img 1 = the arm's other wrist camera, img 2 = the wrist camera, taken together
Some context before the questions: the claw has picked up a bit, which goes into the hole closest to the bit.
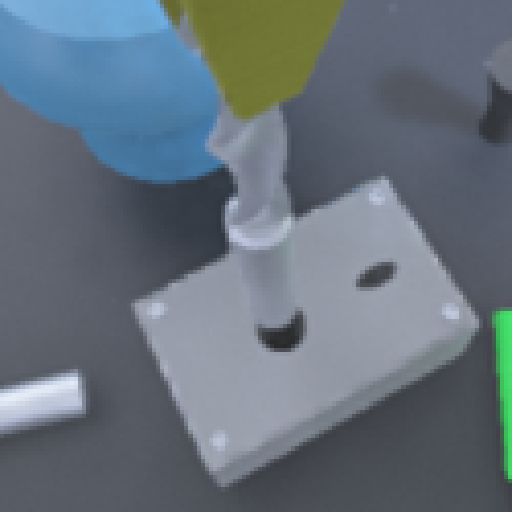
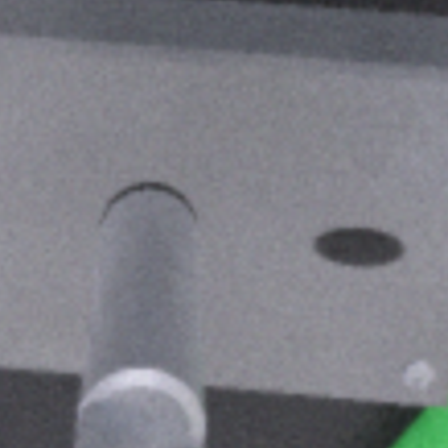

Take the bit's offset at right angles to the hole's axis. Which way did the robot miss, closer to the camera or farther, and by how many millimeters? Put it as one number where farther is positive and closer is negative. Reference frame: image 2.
-3.2 mm

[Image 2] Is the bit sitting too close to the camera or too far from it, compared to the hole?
Too close

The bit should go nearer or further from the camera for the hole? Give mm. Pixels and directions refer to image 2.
Further, 3.2 mm.
